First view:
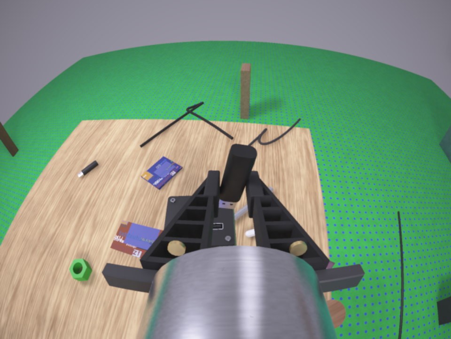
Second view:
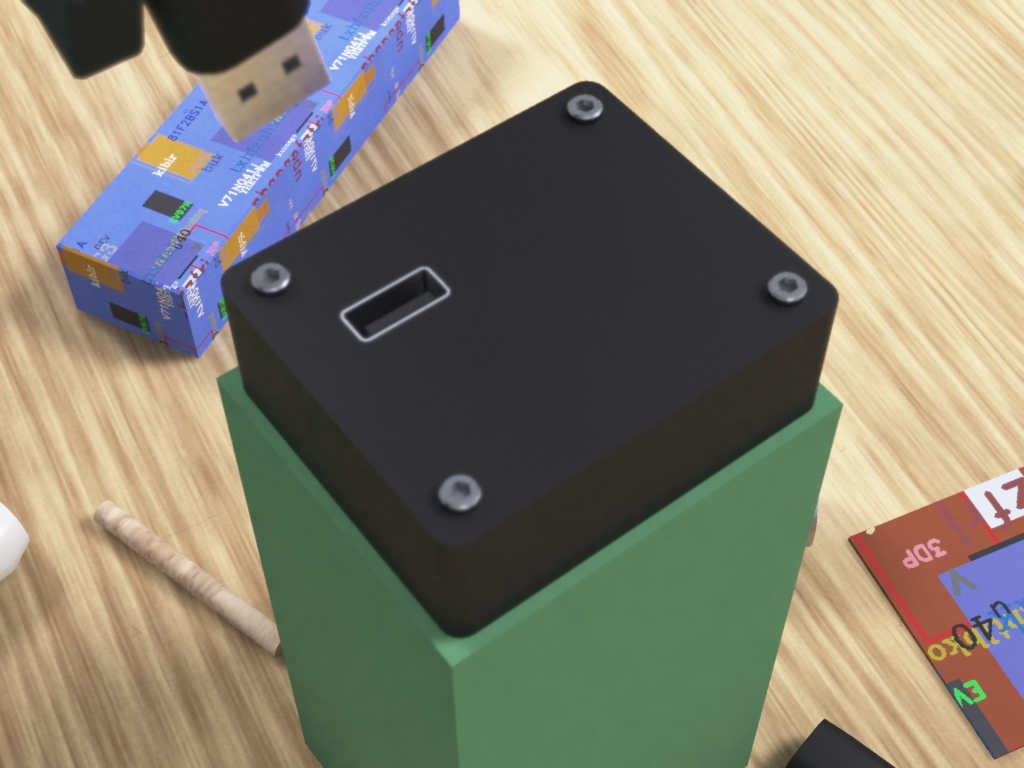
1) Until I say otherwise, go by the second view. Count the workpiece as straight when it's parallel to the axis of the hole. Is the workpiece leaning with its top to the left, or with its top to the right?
Top to the left
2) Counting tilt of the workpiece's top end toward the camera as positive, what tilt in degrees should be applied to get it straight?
-6°
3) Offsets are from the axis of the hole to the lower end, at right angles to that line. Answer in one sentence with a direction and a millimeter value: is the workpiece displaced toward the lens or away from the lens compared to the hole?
It is displaced 2.1 mm toward the lens.
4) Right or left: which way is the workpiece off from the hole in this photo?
It's off to the left.
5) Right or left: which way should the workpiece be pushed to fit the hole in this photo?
It should be pushed to the right.
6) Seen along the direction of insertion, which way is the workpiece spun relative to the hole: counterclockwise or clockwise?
It's spun clockwise.
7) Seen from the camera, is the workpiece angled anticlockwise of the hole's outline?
No
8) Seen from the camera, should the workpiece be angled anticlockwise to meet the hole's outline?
Yes
